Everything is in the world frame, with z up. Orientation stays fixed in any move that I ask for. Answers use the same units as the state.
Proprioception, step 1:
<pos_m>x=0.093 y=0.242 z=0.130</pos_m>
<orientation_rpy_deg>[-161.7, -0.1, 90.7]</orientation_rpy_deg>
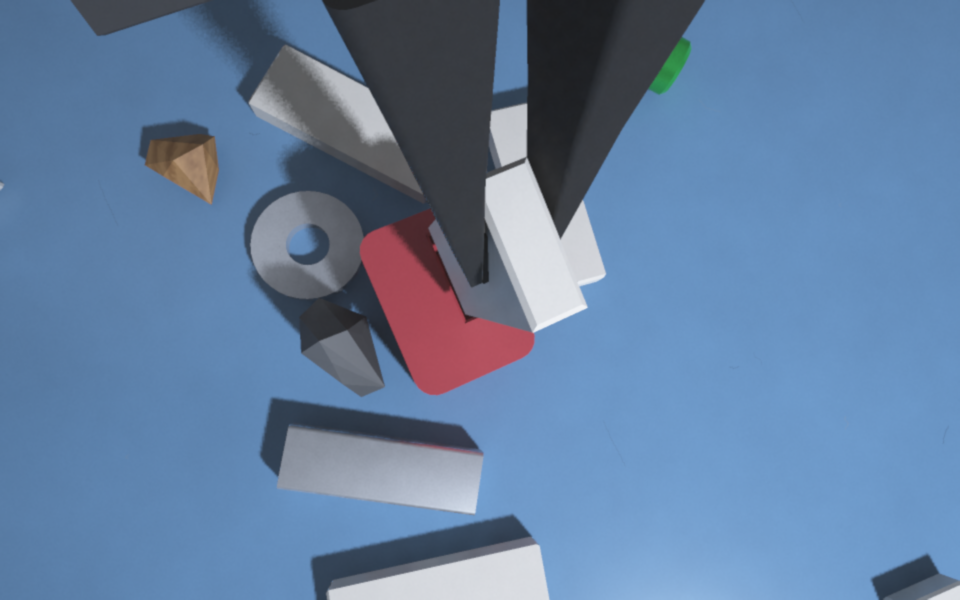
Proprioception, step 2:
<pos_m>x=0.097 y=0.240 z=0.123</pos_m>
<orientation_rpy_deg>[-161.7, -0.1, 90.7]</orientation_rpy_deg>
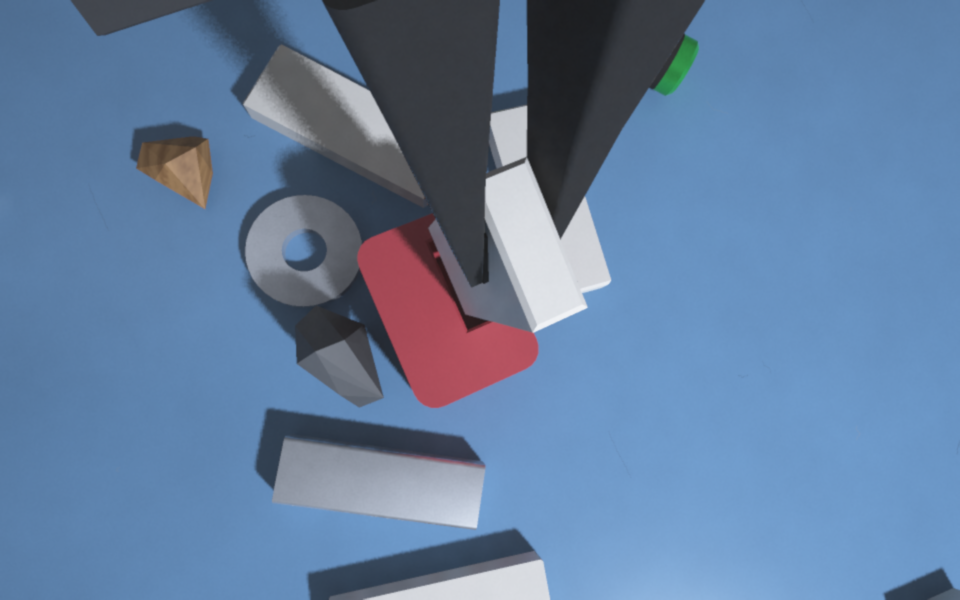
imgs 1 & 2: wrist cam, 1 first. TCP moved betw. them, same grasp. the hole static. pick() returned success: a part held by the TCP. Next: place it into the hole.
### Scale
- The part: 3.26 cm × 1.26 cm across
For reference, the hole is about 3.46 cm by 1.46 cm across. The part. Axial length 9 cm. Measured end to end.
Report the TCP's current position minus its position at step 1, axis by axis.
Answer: x=0.004 y=-0.002 z=-0.007
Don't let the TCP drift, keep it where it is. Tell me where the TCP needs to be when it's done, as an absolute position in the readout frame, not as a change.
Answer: x=0.097 y=0.240 z=0.123
